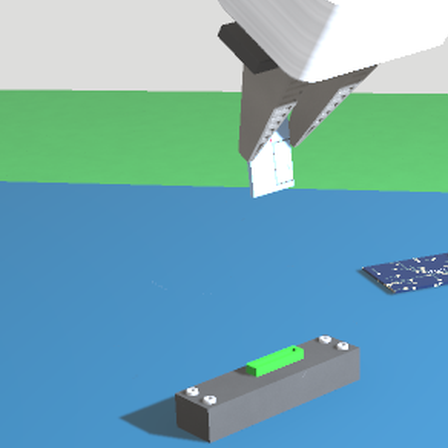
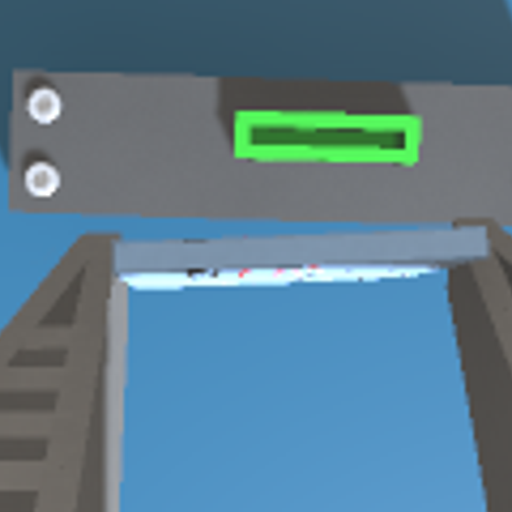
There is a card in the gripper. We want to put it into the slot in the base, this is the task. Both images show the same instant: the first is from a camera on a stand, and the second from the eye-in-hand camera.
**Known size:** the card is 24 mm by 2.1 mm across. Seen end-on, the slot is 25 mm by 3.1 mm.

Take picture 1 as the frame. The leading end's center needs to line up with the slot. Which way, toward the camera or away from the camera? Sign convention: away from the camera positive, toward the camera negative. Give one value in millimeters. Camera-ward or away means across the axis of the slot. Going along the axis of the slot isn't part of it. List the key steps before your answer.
Leading end at (272, 191), slot at (275, 356)
Gap along the axis ≈ 84.2 mm
Pushed straight in, it lands at (278, 374)
Its miss has a component of 17.4 px toward the camera
Scale that way ≈ 0.91 px/mm
Offset = 17.4 / 0.91 = 19.1 mm
Answer: 19.1
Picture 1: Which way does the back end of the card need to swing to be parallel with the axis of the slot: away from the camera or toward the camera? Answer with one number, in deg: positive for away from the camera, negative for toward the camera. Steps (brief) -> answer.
If it were straight, the card would be seen about 73° from end-on
It's seen about 79° from end-on
Its back end leans 79 - 73 = 6° away from the camera, so its leading end points toward the camera
Answer: -6
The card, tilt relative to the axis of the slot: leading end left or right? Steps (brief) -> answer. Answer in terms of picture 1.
Leading end at (272, 191)
20 mm back along its center line: (268, 144)
If it were straight, that would be at (271, 145)
The difference has a component of 2.9 px left
At about 2.41 px/mm, that's 2.9 / 2.41 = 1.2 mm
Its back end leans asin(1.2 / 20) = 3° that way, so its leading end points right
Answer: Right
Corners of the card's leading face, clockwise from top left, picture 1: (250, 197), (290, 185), (294, 186), (254, 197)
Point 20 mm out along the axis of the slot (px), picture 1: (273, 316)
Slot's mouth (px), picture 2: (327, 137)
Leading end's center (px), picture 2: (271, 271)
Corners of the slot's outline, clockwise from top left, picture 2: (249, 124), (405, 129), (405, 149), (248, 144)
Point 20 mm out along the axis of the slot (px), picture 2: (339, 131)
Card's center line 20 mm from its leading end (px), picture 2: (288, 260)
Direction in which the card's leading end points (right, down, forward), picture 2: [-0.05, 0.16, 0.99]
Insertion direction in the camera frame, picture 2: [-0.02, 0.04, 1.00]
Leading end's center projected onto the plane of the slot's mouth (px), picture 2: (251, 232)
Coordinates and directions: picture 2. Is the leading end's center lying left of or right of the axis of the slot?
Left
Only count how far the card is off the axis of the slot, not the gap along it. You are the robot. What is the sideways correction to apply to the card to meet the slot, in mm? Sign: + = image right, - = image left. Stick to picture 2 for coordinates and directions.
+12.1 mm
